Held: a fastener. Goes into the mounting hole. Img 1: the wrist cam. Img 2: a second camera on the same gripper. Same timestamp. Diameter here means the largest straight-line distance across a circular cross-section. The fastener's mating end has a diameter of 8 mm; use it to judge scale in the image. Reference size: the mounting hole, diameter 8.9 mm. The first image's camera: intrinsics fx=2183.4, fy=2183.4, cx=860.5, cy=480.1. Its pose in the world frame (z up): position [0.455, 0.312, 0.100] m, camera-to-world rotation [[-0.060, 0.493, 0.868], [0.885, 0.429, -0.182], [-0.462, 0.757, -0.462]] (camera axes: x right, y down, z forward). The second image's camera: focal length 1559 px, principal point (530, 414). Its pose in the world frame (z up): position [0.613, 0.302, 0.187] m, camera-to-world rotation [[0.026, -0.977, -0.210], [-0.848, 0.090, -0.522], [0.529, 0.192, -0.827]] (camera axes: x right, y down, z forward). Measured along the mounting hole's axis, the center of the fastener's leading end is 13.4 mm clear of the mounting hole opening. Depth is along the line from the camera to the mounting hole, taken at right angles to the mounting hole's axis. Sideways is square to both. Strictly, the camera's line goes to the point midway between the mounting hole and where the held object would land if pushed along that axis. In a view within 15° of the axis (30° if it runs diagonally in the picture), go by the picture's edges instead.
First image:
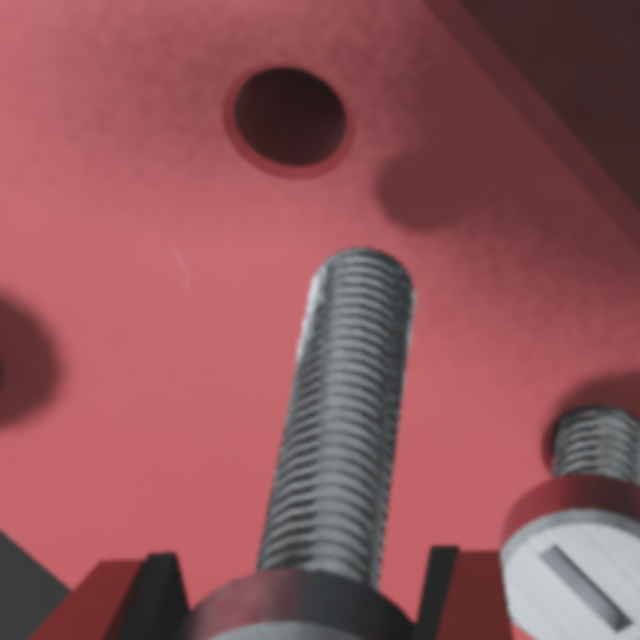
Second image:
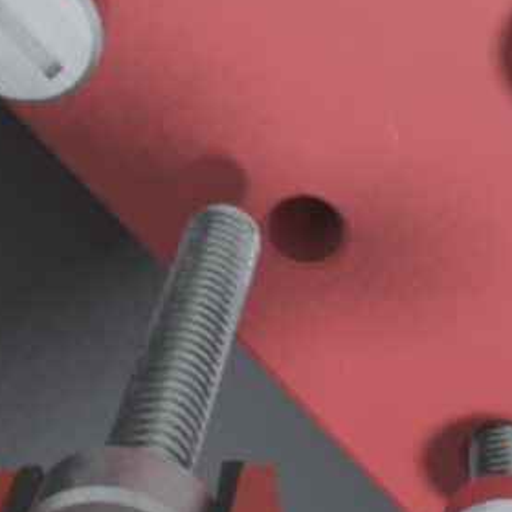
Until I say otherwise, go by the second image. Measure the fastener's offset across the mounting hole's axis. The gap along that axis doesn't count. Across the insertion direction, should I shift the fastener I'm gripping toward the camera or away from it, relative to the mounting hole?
I should shift it away from the camera.
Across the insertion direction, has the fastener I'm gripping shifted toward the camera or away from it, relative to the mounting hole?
It has shifted toward the camera.
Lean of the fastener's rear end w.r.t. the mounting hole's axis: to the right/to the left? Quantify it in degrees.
Left, 3°
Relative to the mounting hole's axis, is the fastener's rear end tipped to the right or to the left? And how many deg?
Left, 3°
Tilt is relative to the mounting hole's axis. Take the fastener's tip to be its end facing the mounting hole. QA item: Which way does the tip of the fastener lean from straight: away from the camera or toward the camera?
The tip leans 2° toward the camera.
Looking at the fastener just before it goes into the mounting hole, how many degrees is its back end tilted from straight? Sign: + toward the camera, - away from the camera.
-2°
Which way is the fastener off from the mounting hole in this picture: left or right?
left
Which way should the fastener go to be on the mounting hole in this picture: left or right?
right
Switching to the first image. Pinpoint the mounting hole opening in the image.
(289, 122)
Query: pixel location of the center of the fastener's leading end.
(364, 288)
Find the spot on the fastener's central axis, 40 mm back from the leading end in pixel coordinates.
(311, 612)
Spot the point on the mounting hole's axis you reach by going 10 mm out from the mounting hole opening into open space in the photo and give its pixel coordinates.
(266, 182)
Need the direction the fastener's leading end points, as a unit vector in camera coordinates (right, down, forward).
[-0.10, -0.57, 0.81]
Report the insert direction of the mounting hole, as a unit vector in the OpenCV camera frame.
[-0.04, -0.59, 0.80]
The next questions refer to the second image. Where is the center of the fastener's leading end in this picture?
(224, 234)
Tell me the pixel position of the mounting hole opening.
(305, 233)
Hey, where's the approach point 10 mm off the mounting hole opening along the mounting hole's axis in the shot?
(298, 278)
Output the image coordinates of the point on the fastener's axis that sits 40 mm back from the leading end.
(143, 476)
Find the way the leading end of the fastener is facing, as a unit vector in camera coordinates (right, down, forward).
[0.02, -0.61, 0.79]
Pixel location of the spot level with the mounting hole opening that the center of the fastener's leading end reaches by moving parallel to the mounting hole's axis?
(238, 175)
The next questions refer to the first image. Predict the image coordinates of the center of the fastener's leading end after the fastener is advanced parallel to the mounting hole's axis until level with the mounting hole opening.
(387, 203)
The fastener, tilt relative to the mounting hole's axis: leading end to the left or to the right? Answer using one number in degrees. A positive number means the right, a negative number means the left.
-3
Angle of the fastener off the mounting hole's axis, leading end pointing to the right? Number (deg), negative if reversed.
-3
